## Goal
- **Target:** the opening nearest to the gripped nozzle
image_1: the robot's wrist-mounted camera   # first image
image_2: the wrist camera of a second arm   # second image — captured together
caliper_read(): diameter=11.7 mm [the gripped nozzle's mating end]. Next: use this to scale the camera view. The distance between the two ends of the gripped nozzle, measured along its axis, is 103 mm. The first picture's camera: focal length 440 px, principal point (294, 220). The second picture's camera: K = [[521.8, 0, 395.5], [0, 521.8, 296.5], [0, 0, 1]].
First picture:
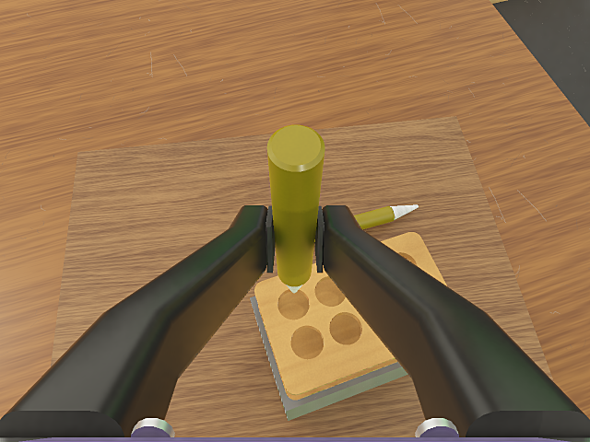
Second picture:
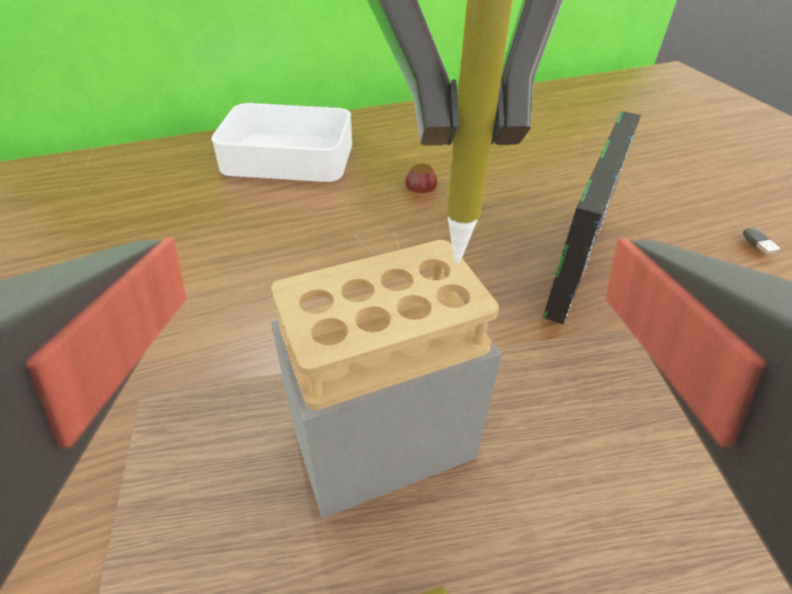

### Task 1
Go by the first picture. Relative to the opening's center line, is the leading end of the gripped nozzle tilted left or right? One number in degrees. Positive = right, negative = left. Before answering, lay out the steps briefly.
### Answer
Leading end at (294, 290)
50 mm back along its center line: (294, 242)
If it were straight, that would be at (294, 242)
The difference has a component of 0.5 px right
At about 3.03 px/mm, that's 0.5 / 3.03 = 0.2 mm
Its back end leans asin(0.2 / 50) = 0° that way
Final answer: 0
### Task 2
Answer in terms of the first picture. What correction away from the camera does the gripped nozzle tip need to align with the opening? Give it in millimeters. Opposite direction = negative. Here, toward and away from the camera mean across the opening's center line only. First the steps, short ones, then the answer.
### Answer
The first picture: leading end at (294, 290), opening at (293, 303)
The second picture: leading end at (457, 261), opening at (453, 295)
Let g be the gap along the axis, d the offset away from the first picture's camera, and s the offset to the right in the first picture
s ≈ 0.3 mm
In the first picture it looks 5.7 mm out along the axis: 0.28 g + 0.96 d = 5.7
In the second picture it looks 14.3 mm out along the axis: 0.73 g - 0.67 d - 0.15 s = 14.3
Solving: g = 19.8 mm, d = 0.2 mm
Final answer: -0.2
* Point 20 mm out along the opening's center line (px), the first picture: (293, 290)
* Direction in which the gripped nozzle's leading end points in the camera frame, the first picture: [-0.01, 0.46, 0.89]
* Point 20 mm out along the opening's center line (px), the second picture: (457, 260)
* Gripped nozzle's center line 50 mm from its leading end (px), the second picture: (470, 150)
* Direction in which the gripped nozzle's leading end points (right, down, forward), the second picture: [-0.01, 0.72, 0.70]
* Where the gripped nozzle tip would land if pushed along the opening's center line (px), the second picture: (452, 296)
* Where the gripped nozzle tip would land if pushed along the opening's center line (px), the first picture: (294, 303)
